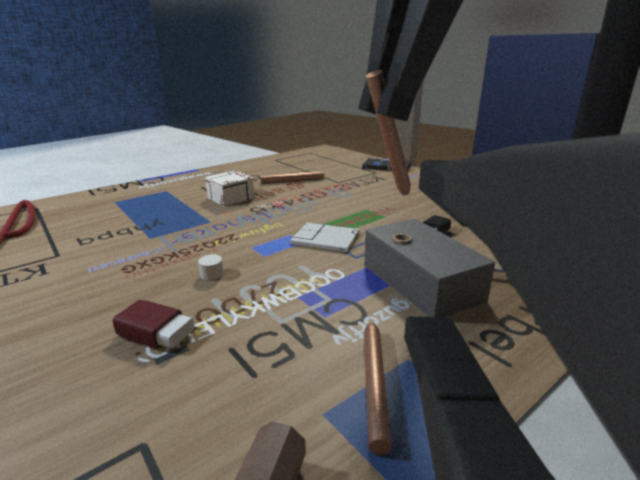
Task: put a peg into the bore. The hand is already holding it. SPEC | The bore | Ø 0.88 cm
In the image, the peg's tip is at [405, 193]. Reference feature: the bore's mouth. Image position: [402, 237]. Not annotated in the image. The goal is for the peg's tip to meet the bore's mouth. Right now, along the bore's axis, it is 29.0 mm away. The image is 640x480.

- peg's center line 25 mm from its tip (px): [395, 156]
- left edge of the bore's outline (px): [395, 236]
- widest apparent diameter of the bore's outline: 14 px
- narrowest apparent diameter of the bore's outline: 6 px
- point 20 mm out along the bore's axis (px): [404, 207]
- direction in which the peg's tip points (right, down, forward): [0.34, 0.77, 0.54]
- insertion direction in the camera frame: [0.02, 0.91, 0.42]
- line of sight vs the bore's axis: 65 deg
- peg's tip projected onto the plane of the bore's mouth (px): [402, 237]
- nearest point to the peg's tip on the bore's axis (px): [405, 192]

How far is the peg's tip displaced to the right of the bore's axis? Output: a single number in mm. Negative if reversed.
-0.1

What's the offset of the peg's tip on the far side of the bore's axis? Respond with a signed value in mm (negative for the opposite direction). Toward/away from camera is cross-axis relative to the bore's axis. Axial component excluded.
-0.1

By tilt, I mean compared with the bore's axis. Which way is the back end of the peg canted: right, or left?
It's canted left.

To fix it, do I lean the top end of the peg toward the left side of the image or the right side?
Right side

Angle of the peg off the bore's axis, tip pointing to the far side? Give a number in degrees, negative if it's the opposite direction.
+14

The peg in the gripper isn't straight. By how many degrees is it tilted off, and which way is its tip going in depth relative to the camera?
14°, tip away from the camera
